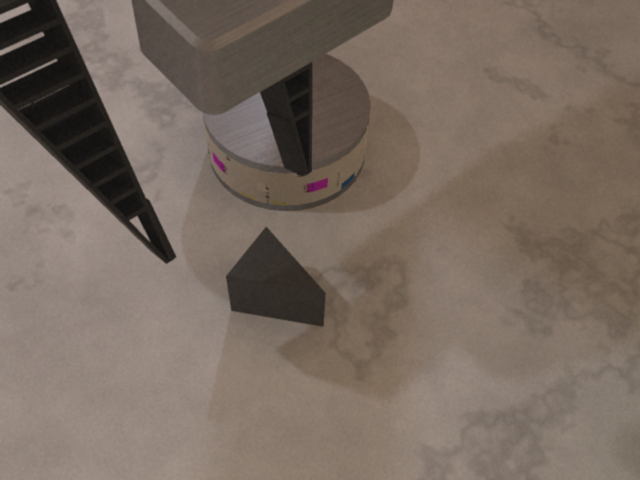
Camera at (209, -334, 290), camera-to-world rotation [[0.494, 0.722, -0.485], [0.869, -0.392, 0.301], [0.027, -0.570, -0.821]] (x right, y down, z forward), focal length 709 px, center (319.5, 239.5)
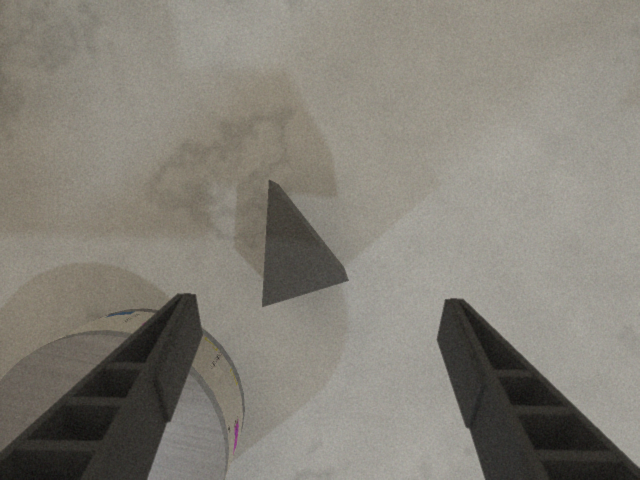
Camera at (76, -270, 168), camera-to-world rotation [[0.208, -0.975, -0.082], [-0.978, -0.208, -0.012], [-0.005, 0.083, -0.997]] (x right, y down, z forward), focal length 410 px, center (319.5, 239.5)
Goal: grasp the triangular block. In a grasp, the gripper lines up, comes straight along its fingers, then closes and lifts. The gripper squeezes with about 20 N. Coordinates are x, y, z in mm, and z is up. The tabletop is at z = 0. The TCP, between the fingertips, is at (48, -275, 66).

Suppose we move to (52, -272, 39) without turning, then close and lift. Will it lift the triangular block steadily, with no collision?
No
